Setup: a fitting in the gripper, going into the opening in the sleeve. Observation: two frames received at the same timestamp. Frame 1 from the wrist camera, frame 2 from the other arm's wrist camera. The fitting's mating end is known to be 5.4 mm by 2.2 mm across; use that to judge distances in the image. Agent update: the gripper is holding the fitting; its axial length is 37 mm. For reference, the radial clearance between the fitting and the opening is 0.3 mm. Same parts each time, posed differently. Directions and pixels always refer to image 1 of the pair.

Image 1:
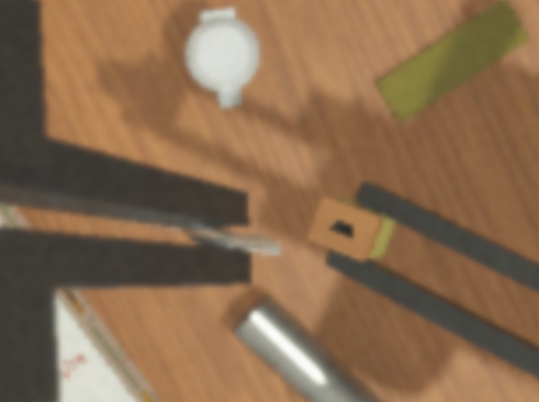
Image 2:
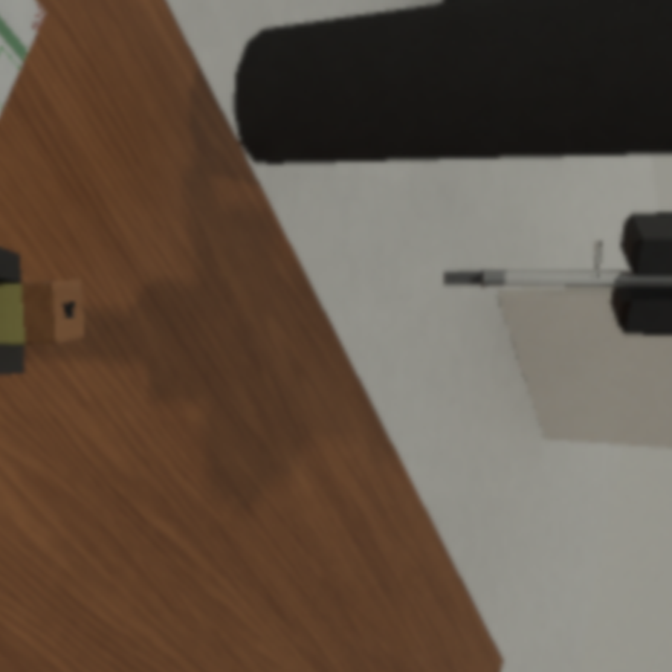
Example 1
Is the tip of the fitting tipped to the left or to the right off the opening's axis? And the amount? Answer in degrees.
1° left
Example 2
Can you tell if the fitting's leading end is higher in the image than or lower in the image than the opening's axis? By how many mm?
2.0 mm lower
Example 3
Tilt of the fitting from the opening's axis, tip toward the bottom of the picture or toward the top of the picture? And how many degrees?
3° down
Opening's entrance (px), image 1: (343, 228)
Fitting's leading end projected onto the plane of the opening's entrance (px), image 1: (342, 236)
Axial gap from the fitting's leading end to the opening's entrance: 62.9 mm

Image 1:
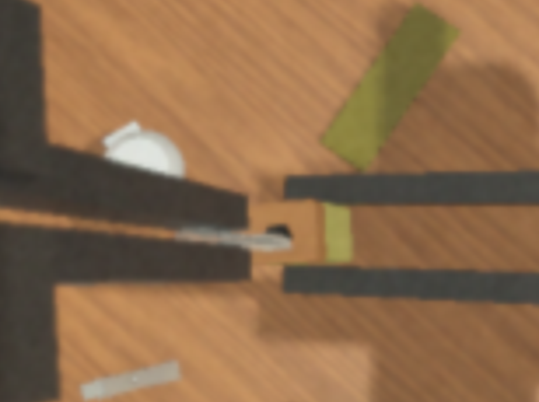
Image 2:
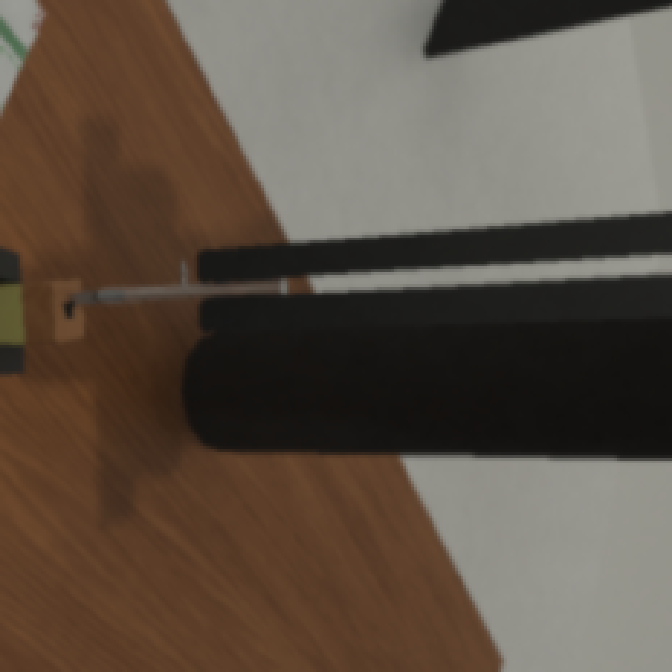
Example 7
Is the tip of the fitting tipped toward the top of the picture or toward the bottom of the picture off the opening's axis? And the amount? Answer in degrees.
0°
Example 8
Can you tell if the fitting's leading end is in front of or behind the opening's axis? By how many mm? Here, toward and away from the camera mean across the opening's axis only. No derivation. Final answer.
1.4 mm in front
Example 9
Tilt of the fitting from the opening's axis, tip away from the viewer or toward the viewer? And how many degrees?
1° toward
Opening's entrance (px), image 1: (277, 232)
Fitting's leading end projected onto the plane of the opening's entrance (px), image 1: (283, 244)
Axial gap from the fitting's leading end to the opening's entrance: 2.3 mm

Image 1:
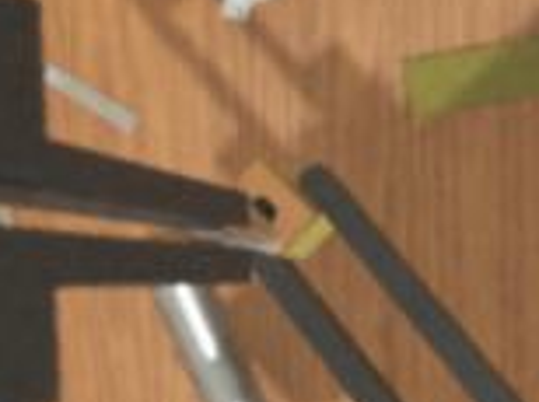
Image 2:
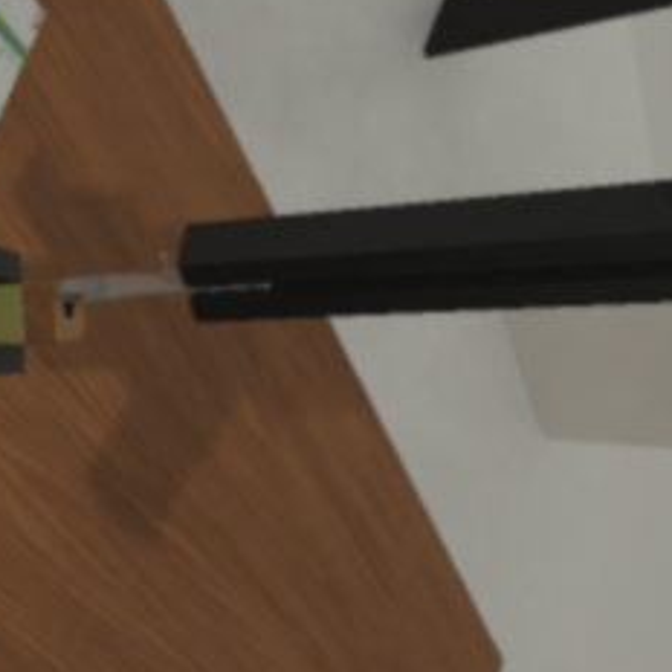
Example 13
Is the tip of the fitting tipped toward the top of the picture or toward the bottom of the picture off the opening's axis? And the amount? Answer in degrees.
1° up
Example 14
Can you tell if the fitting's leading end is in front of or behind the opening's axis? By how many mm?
2.4 mm in front
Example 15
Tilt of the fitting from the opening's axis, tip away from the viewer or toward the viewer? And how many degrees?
1° toward
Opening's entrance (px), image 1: (265, 207)
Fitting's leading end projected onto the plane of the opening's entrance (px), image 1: (271, 241)
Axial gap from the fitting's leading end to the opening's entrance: 0.8 mm

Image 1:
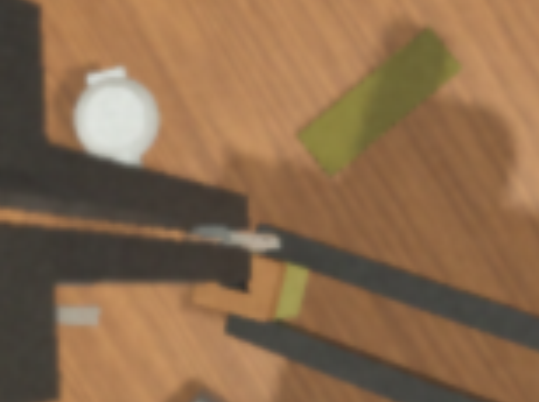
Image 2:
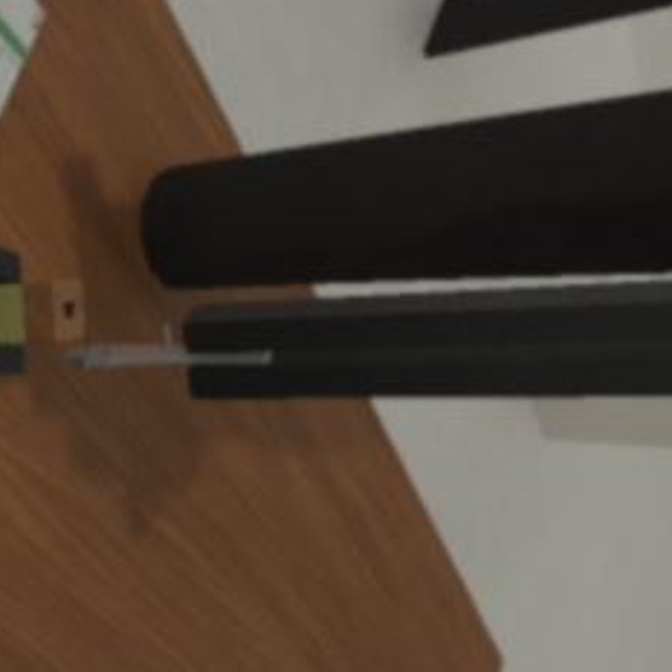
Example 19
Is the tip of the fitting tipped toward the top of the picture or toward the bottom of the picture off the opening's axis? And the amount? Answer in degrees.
0°
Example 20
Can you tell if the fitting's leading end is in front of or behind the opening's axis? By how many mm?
5.5 mm in front
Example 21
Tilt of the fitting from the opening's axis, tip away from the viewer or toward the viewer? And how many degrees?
2° away
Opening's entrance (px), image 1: (235, 282)
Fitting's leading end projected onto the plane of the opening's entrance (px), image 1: (266, 242)
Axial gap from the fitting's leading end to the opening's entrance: 0.2 mm
